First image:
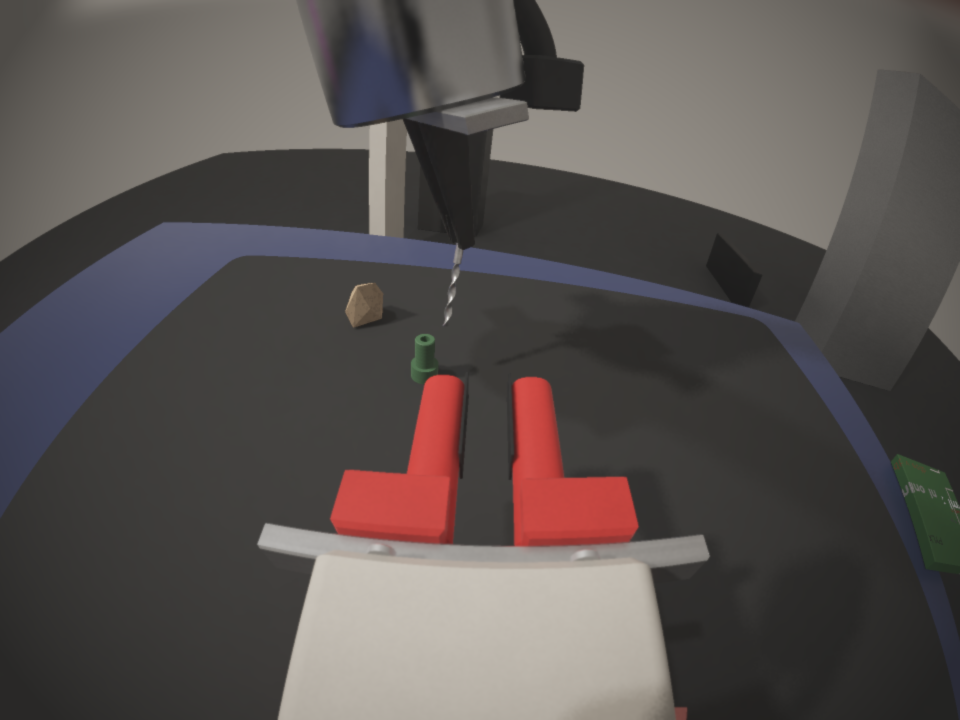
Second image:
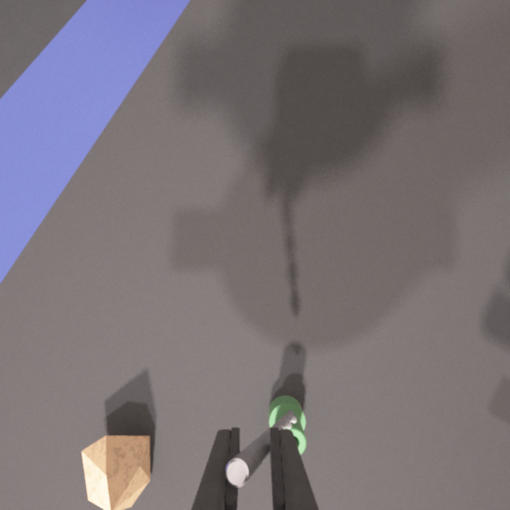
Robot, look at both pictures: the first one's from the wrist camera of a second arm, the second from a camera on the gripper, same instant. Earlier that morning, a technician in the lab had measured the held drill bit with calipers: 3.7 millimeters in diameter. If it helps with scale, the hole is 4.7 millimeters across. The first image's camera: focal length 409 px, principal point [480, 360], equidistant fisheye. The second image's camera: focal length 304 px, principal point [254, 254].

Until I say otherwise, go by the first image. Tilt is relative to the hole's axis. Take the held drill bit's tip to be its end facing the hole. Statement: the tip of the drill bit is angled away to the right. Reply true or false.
false
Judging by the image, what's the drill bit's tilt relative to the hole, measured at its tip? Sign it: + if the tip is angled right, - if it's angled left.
-7°
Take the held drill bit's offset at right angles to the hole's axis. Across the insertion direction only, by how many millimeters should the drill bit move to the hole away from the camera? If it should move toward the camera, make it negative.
-4.5 mm
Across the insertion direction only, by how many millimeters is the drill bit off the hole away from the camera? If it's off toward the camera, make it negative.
+4.5 mm
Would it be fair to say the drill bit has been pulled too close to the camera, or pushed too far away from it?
pushed
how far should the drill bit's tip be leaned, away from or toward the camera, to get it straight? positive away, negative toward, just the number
+21°
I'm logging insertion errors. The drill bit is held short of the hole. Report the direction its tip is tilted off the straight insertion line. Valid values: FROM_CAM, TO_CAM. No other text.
TO_CAM
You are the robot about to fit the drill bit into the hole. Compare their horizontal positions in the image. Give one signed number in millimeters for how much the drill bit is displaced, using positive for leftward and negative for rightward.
-9.2 mm
